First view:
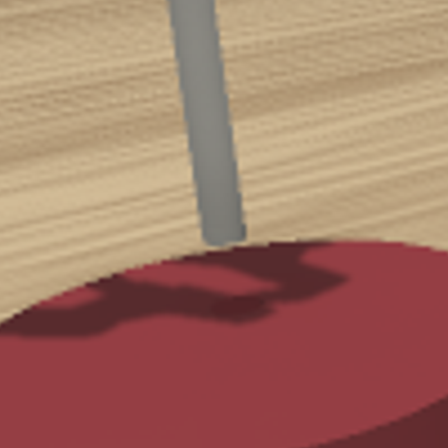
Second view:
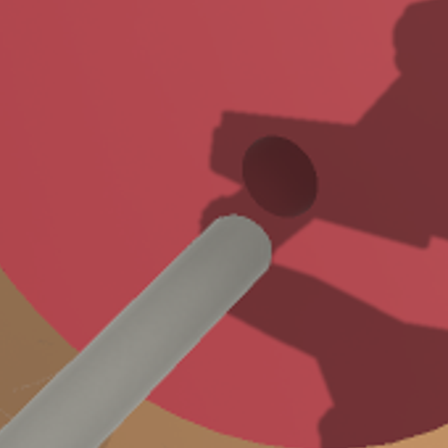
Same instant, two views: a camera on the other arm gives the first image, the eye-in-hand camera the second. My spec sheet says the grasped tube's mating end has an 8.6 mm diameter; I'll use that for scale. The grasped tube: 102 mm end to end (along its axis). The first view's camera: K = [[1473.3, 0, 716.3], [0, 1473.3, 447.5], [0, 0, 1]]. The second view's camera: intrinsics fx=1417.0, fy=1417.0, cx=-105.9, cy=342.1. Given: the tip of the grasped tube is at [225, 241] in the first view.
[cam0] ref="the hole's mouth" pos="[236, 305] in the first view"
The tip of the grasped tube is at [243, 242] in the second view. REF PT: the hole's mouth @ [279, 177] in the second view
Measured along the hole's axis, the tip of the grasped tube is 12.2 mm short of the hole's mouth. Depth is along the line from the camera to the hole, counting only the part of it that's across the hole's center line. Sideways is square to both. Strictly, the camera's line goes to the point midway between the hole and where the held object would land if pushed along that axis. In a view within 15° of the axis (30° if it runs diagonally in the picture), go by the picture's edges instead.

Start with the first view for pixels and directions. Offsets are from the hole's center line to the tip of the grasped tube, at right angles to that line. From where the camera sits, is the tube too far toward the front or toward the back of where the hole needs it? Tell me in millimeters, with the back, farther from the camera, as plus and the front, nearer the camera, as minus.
+4.3 mm

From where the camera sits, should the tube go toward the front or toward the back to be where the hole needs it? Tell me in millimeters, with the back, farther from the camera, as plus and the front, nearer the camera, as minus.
-4.3 mm

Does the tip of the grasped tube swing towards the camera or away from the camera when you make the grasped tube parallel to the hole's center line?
Away

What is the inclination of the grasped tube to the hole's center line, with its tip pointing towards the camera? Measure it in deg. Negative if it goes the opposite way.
8
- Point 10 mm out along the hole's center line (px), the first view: [226, 259]
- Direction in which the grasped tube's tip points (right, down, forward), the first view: [0.03, 0.94, 0.33]
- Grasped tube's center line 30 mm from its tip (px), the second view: [102, 385]
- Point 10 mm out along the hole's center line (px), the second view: [233, 206]
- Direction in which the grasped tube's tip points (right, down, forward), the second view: [0.64, -0.56, 0.52]
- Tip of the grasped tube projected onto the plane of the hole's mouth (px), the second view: [299, 205]
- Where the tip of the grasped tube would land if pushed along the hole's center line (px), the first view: [237, 298]
